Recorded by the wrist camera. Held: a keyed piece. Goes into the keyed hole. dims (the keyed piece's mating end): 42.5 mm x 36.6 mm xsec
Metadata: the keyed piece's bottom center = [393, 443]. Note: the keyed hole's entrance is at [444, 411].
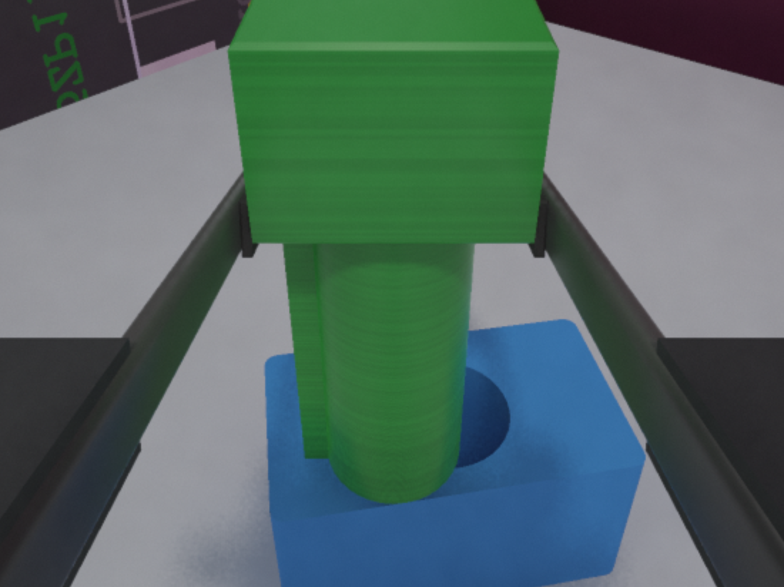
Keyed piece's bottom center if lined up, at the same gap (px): [444, 408]
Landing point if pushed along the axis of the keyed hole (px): [393, 446]
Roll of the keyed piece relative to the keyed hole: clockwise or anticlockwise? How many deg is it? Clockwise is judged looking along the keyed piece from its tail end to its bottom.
Clockwise, 10 degrees
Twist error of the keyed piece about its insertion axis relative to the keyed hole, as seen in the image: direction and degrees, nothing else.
clockwise 10°
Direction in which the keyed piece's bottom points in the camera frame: [0.00, 0.84, 0.54]
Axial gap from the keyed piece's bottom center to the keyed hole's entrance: 1.2 mm
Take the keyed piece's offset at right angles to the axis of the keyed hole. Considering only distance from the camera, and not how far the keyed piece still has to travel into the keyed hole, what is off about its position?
It is too close to the camera
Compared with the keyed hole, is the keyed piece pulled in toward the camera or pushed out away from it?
Pulled in
